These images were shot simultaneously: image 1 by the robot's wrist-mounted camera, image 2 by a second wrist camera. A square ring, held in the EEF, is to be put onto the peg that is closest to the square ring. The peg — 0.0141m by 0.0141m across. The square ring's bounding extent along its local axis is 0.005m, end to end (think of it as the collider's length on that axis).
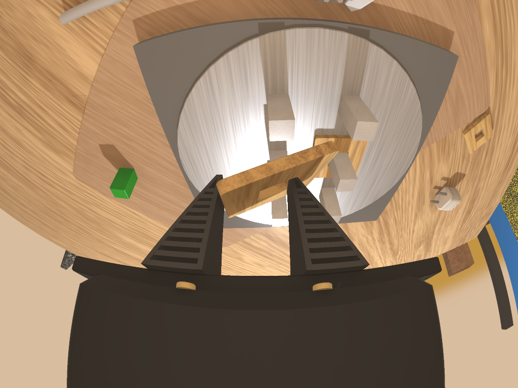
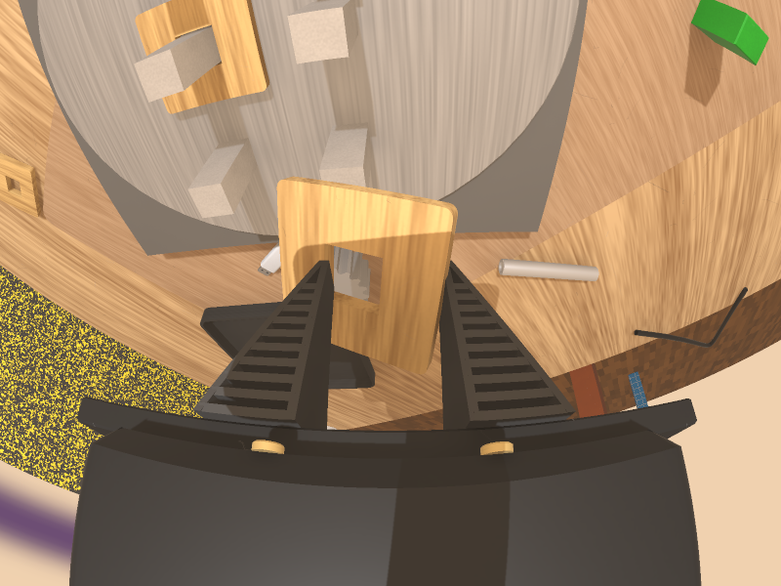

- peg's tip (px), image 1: (281, 130)
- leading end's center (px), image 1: (271, 180)
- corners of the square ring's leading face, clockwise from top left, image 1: (215, 181), (334, 139), (302, 179), (225, 210)
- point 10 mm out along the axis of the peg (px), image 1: (283, 142)
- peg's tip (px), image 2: (344, 186)
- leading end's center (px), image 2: (360, 272)
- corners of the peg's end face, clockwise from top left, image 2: (319, 170), (363, 166), (367, 201), (327, 204)
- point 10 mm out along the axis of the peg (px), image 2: (341, 204)
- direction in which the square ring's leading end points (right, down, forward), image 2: [0.39, -0.44, 0.81]
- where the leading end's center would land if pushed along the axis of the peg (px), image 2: (366, 187)
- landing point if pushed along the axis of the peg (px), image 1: (268, 129)
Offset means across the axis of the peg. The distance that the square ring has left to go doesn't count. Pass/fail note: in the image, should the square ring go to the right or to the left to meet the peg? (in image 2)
To the left
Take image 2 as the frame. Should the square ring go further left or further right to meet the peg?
left
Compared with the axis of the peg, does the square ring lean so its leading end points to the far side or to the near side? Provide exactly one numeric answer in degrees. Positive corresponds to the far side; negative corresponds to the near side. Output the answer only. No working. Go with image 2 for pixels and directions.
20
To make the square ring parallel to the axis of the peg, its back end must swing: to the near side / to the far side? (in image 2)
far side
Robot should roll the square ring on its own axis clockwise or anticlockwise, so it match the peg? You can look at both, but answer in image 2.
anticlockwise
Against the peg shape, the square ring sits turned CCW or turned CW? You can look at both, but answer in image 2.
CW
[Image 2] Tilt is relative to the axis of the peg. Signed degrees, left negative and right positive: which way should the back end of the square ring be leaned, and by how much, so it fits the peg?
+27°
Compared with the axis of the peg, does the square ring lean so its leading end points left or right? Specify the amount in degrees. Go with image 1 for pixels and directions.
20° left
